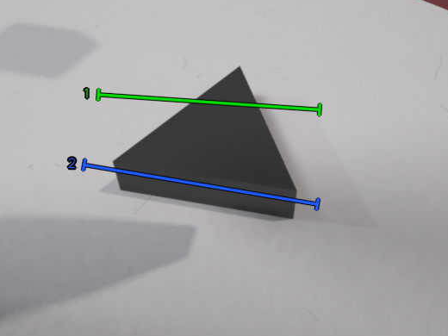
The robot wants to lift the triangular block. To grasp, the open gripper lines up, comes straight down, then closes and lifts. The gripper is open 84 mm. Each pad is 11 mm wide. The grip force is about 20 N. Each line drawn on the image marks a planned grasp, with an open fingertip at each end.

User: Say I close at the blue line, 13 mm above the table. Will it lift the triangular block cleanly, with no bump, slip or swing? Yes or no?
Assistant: Yes
